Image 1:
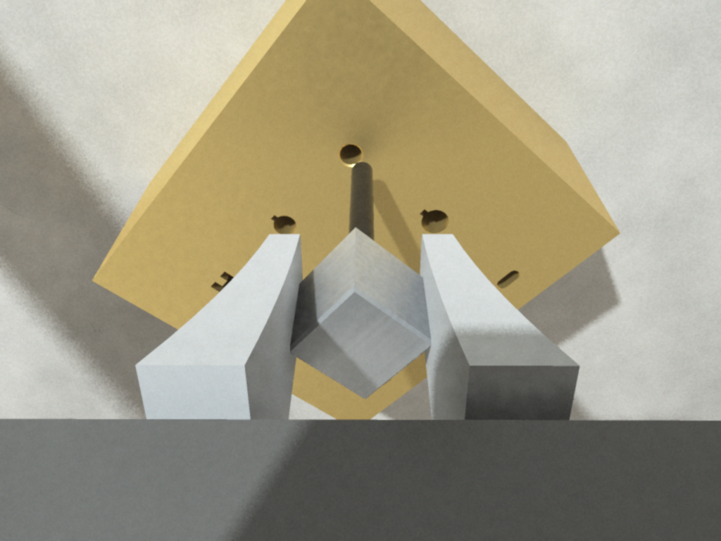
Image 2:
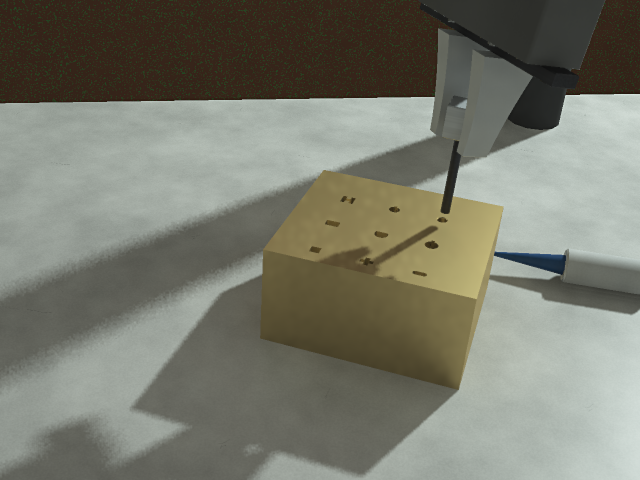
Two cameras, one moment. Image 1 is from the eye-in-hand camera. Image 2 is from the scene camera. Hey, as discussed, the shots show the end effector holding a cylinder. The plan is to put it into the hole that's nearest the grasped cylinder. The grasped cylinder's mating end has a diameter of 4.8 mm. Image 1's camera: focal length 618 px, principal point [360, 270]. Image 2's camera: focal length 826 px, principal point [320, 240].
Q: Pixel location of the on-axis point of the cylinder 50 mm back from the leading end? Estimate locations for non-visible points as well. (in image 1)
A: [360, 310]
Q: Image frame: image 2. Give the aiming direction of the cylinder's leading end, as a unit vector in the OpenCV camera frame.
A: [-0.10, 0.86, 0.51]
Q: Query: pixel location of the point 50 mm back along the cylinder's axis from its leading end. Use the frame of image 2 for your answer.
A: [463, 120]
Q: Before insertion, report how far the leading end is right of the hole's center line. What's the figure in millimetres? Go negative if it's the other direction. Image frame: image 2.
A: 0.8
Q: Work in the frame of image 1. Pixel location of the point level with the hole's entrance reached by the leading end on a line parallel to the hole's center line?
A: [362, 158]
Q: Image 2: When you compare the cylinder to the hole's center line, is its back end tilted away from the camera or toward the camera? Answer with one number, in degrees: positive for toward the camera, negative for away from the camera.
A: -1
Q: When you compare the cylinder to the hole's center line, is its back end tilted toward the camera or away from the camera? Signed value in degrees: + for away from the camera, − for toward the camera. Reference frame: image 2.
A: 1
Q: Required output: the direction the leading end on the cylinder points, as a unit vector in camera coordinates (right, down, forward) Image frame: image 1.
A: [0.01, -0.57, 0.82]
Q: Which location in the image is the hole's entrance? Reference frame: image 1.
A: [350, 155]
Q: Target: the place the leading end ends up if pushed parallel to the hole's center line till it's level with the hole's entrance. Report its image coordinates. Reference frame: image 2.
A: [443, 222]
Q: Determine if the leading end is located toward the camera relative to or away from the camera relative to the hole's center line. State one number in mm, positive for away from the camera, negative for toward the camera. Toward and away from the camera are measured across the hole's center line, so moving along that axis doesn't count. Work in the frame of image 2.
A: -2.7
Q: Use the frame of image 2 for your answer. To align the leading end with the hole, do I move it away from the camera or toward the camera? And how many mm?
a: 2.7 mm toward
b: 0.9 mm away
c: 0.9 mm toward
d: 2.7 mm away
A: d
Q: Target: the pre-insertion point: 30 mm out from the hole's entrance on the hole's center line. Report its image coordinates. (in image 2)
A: [450, 167]
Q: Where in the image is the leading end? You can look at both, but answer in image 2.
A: [445, 211]
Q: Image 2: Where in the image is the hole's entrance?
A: [442, 219]
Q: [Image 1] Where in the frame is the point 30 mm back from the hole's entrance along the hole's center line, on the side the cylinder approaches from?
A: [347, 225]
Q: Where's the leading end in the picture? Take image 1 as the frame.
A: [362, 171]
